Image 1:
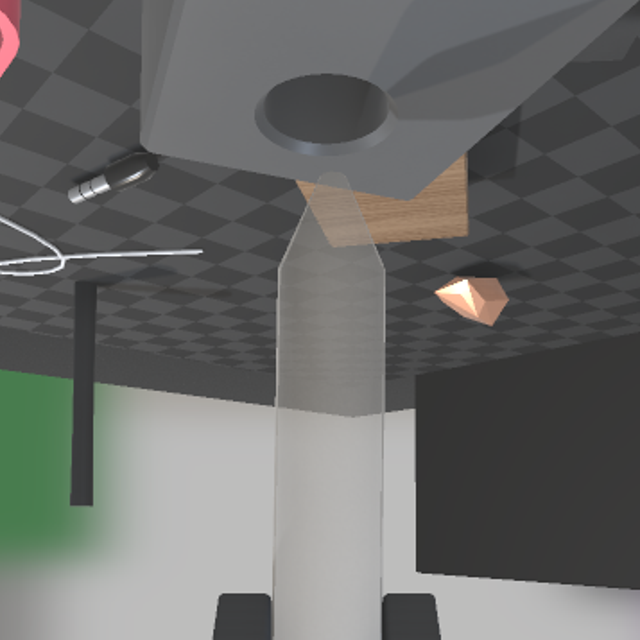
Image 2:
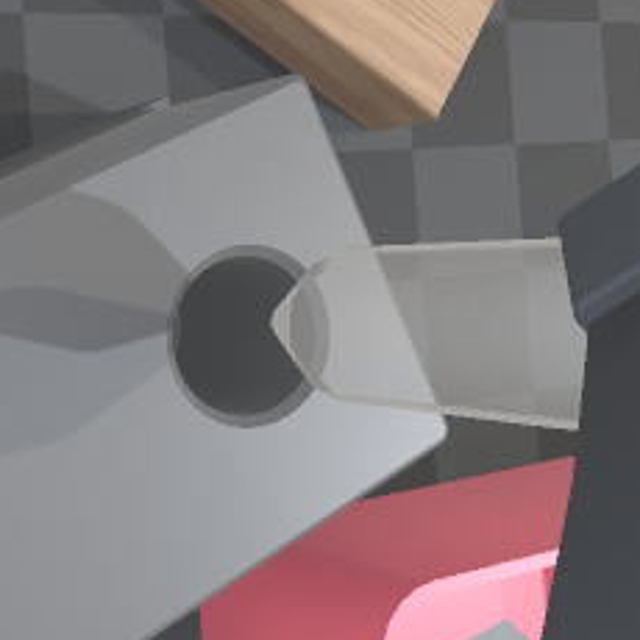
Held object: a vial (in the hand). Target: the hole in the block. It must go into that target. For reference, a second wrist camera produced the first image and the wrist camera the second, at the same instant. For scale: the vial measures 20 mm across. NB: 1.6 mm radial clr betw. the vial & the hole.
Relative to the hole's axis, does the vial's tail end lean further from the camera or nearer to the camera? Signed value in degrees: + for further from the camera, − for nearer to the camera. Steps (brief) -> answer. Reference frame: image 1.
If it were straight, the vial would be seen about 64° from end-on
It's seen about 64° from end-on
Its tail end leans 64 - 64 = 0°
Answer: 0
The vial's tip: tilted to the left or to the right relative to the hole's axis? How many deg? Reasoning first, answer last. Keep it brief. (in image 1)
Tip at (333, 178)
50 mm back along its center line: (329, 444)
If it were straight, that would be at (333, 444)
The difference has a component of 3.9 px to the left
At about 5.45 px/mm, that's 3.9 / 5.45 = 0.7 mm
Its tail end leans asin(0.7 / 50) = 1° that way, so its tip points to the right
Answer: 1° right
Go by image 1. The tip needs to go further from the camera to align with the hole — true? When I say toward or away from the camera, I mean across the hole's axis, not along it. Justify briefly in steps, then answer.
Image 1: tip at (333, 178), hole at (326, 119)
Image 2: tip at (287, 321), hole at (251, 335)
Let g be the gap along the axis, d the offset away from image 1's camera, and s the offset to the right in image 1
s ≈ 1.3 mm
In image 1 it looks 9.8 mm out along the axis: 0.86 g + 0.51 d = 9.8
In image 2 it looks -2.2 mm across the axis (down is positive): -0.78 d - 0.62 s = -2.2
Solving: g = 10.3 mm, d = 1.8 mm
Answer: No
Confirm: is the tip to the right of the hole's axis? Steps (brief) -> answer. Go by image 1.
Tip at (333, 178), hole at (326, 119)
Gap along the axis ≈ 10.3 mm
Pushed straight in, it lands at (333, 124)
Its miss has a component of 6.8 px to the right
Scale that way ≈ 5.36 px/mm
Offset = 6.8 / 5.36 = 1.3 mm
Answer: Yes
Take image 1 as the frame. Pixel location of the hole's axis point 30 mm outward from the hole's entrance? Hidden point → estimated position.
(326, 278)
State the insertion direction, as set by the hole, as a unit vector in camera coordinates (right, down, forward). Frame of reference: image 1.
[0.00, -1.00, 0.06]
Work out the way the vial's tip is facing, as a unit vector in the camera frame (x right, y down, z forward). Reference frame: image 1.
[0.01, -1.00, 0.05]
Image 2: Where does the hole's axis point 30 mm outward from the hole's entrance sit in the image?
(359, 341)
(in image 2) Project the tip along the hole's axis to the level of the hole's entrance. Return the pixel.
(253, 320)
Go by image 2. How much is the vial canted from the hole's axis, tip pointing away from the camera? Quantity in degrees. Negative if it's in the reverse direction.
-1
